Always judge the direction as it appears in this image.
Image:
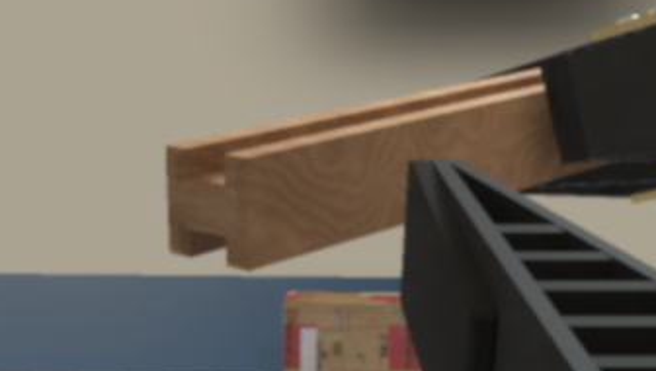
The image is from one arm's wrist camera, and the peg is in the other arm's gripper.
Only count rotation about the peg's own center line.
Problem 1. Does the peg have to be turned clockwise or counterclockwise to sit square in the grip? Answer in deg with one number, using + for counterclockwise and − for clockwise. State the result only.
18
